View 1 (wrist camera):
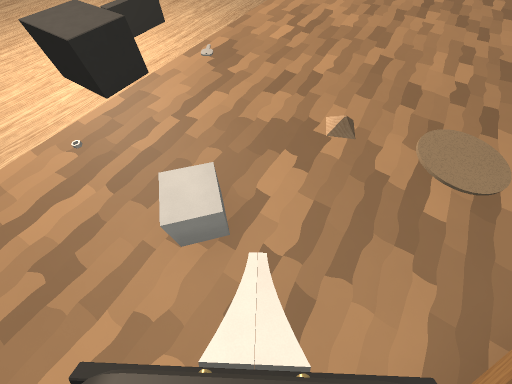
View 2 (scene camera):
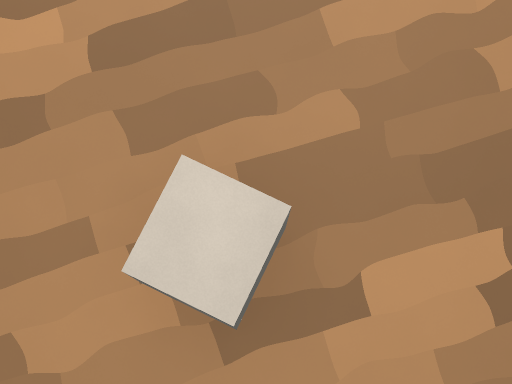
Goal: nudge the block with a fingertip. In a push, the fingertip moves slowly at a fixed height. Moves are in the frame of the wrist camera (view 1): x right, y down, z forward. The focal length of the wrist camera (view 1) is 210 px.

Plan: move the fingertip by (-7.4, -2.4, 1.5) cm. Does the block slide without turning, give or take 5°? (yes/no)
no

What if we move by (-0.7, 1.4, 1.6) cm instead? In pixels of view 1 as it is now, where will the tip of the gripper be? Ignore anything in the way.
(249, 268)

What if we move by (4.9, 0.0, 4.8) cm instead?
(307, 242)
